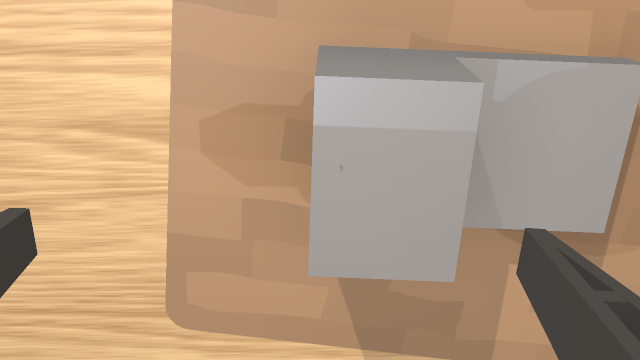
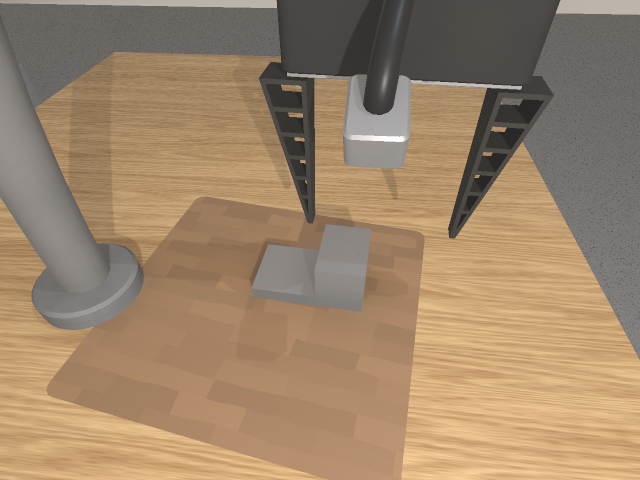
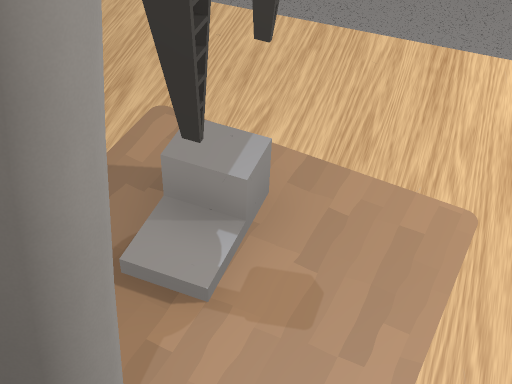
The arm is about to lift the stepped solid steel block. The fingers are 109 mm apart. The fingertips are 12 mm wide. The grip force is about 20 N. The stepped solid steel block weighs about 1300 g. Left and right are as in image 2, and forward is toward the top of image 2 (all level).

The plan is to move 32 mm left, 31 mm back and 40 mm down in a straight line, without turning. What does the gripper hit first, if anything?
Nothing
